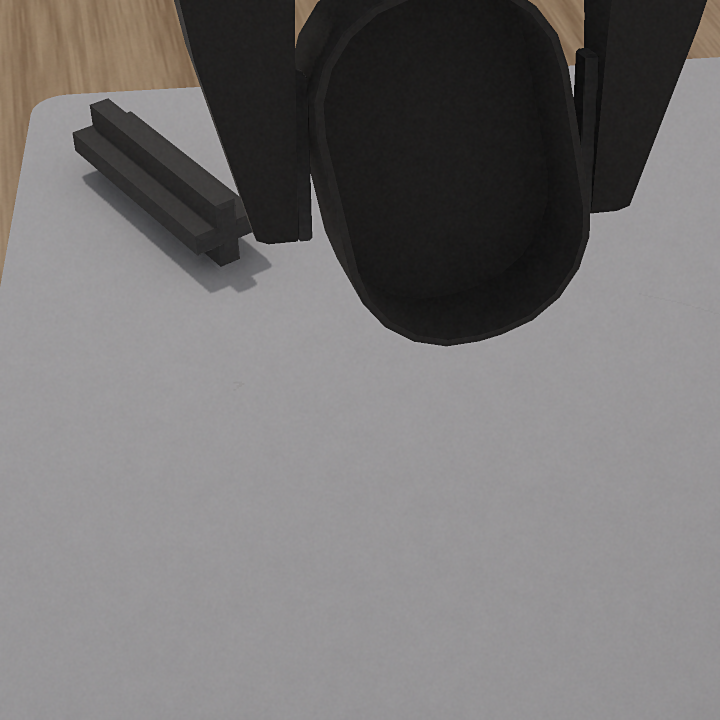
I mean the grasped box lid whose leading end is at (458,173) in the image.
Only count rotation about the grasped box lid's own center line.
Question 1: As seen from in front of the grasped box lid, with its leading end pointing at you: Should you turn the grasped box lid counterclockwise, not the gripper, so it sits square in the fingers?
No
